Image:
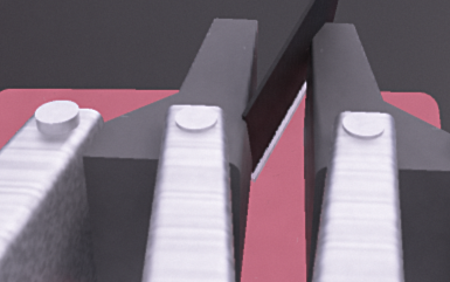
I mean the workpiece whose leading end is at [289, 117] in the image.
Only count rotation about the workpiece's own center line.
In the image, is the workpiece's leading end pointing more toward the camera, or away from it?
Away

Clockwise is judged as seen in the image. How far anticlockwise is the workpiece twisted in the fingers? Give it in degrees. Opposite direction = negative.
-27

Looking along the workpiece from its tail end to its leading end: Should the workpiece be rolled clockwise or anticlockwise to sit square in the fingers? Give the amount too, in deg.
Anticlockwise, 27°

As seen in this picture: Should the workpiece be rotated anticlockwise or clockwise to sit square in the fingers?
Anticlockwise
